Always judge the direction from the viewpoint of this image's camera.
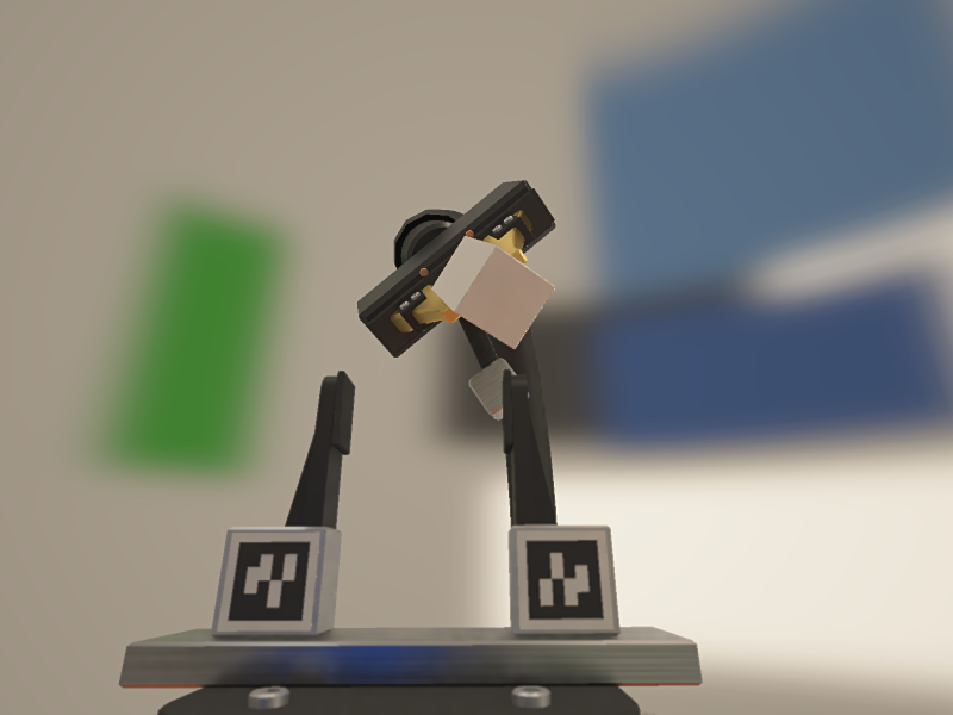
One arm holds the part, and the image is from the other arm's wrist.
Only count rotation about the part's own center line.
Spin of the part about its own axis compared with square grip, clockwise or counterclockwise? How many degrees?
Counterclockwise, 19°
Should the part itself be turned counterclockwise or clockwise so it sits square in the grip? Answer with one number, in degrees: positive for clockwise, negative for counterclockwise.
19
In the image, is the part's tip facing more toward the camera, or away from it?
Toward
